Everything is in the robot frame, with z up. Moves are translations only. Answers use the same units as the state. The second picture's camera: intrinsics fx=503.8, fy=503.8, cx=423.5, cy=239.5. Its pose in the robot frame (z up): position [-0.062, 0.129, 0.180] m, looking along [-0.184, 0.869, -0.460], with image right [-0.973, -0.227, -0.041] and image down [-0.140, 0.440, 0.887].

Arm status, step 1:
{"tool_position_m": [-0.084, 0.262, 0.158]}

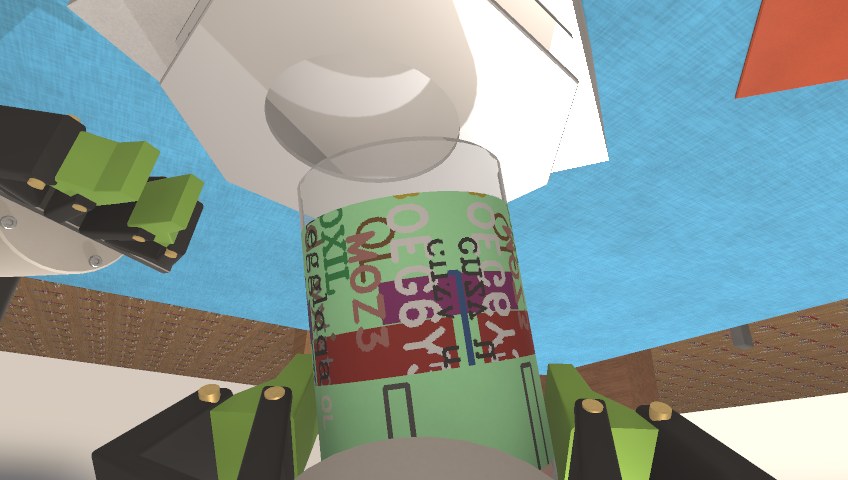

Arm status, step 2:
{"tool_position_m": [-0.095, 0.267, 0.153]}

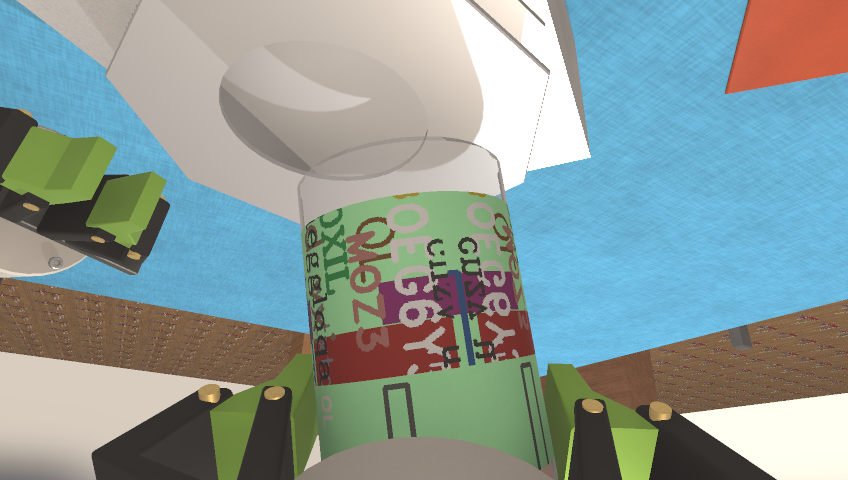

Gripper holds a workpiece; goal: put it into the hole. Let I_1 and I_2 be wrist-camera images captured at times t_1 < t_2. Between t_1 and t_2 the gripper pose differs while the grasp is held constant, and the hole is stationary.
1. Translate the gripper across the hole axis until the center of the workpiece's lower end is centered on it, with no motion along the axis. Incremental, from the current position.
[0.023, 0.001, 0.000]
